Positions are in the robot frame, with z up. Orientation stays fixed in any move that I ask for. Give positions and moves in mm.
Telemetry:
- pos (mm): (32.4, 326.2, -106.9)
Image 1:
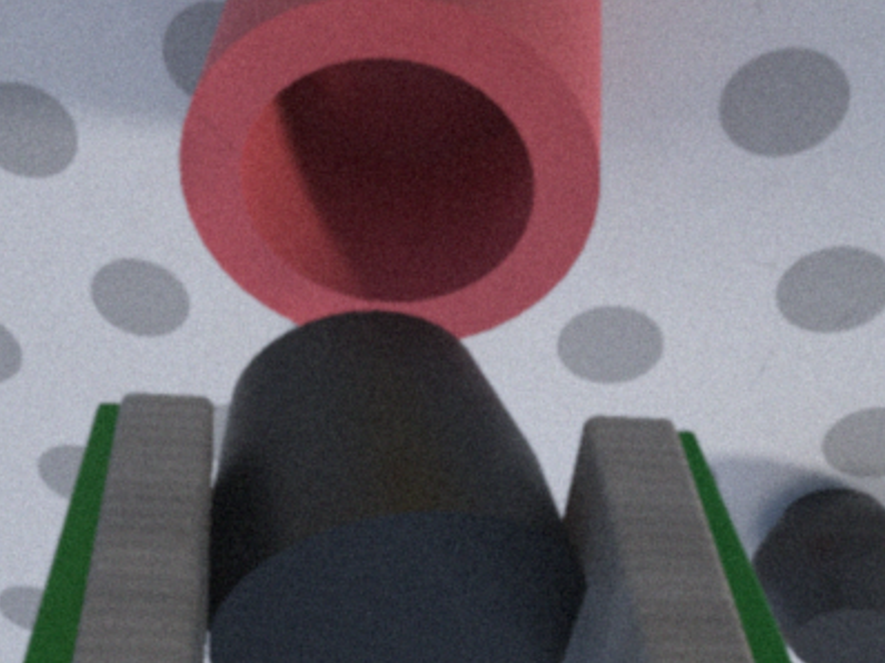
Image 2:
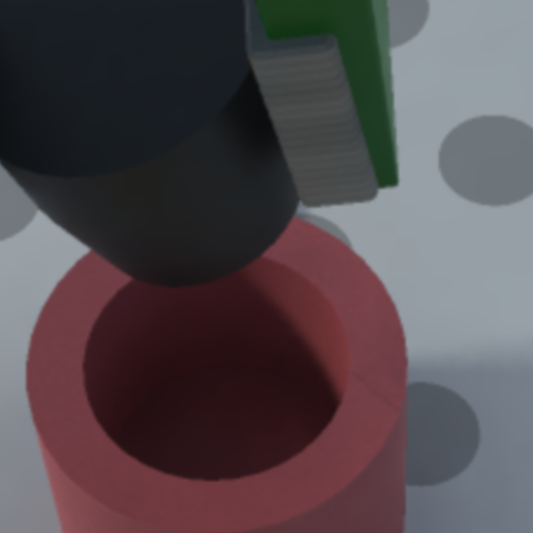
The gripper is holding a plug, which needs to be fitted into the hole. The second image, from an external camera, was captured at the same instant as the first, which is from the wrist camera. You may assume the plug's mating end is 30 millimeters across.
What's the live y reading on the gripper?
326.2 mm
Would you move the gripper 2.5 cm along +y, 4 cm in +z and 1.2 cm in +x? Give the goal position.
(44.4, 351.2, -66.9)
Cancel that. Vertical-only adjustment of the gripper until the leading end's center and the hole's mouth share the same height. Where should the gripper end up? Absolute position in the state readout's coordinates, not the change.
(32.4, 326.2, -133.1)
